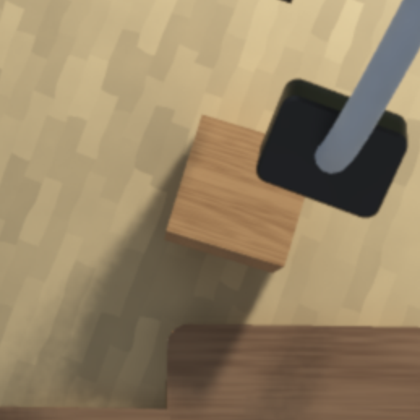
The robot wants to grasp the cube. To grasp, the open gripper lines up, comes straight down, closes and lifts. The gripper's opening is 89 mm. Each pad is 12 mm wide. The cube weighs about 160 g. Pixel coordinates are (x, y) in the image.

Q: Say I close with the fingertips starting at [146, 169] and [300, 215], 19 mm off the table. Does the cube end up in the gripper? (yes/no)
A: yes
